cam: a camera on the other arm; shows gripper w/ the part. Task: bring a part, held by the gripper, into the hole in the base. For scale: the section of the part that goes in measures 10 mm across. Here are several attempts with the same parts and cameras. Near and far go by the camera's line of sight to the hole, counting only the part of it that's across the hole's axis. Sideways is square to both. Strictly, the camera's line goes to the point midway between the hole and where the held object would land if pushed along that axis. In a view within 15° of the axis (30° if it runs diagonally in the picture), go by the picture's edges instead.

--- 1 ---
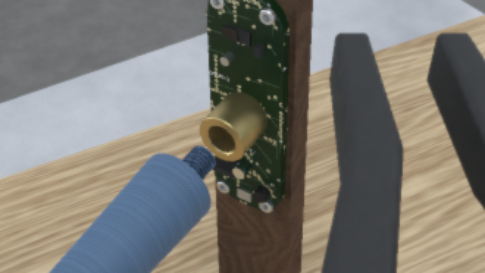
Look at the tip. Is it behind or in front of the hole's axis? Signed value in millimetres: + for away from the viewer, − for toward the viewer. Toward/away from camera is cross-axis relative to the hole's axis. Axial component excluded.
+0.5

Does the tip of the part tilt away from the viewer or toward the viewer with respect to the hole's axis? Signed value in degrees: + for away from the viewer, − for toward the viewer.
0

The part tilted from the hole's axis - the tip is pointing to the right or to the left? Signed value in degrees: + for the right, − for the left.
0

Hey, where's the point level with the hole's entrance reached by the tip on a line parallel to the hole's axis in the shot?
[219, 140]

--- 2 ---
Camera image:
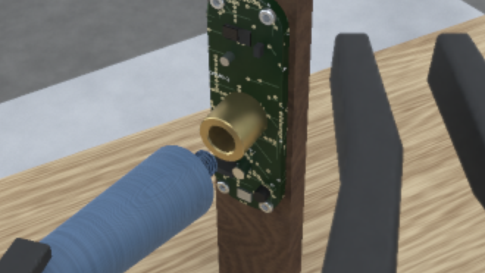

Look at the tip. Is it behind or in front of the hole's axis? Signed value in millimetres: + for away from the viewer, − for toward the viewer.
+3.4

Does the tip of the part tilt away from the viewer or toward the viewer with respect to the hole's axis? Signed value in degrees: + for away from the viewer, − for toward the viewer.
+13

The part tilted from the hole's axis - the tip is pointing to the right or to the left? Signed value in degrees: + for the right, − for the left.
+7

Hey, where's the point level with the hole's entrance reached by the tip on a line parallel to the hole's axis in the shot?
[220, 147]

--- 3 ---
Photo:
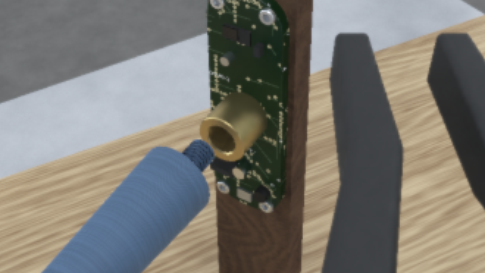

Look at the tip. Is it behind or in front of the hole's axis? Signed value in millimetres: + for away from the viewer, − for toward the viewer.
+1.2

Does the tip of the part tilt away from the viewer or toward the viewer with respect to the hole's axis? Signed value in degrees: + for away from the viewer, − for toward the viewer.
0

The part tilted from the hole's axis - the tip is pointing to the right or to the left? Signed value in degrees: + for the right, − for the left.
0

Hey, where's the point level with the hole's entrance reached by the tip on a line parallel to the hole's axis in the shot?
[215, 137]

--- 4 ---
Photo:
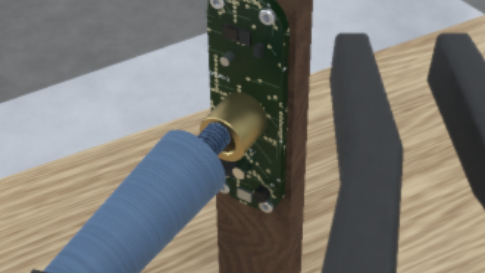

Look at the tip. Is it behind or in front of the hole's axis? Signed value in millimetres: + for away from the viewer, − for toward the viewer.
-4.8

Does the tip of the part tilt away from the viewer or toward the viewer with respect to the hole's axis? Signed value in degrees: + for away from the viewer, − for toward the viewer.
-2

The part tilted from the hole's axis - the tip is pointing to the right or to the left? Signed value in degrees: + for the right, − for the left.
0

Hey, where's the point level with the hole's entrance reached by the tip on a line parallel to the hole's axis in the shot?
[222, 129]

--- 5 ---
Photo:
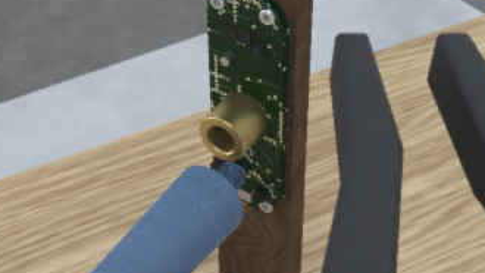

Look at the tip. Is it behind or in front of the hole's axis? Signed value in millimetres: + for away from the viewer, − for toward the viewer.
+8.2

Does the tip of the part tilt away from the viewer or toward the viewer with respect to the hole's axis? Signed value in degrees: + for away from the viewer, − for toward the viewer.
+5

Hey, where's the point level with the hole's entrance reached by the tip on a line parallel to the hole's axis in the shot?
[235, 172]

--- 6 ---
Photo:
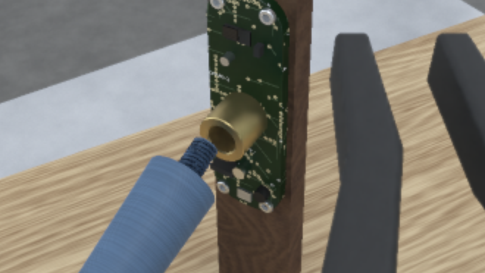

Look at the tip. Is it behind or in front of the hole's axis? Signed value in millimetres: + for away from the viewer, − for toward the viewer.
+2.1

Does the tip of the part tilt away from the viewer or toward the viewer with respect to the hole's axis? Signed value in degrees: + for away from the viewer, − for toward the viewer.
-12

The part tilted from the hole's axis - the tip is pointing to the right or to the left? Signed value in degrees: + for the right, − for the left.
-8

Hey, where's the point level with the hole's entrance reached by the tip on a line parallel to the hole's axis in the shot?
[213, 137]

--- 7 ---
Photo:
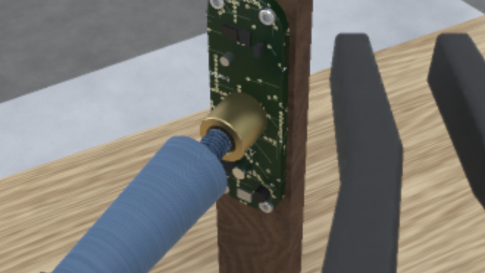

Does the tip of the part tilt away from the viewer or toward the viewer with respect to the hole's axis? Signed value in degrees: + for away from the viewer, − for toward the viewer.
0

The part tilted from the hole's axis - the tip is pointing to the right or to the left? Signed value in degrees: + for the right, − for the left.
0

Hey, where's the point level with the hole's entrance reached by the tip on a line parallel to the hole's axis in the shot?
[220, 139]

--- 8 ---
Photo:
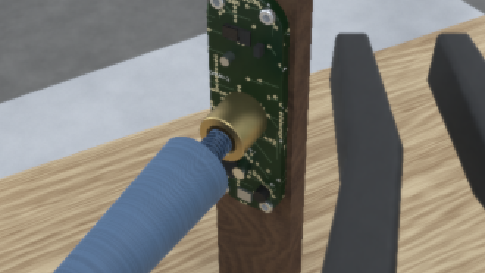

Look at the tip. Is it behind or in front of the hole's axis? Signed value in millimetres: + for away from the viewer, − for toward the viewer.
0.0

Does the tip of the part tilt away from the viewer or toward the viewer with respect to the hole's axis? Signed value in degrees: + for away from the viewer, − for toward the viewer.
0

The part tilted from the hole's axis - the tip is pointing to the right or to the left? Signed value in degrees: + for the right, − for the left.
0

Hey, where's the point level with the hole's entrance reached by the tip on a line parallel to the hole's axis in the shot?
[220, 140]
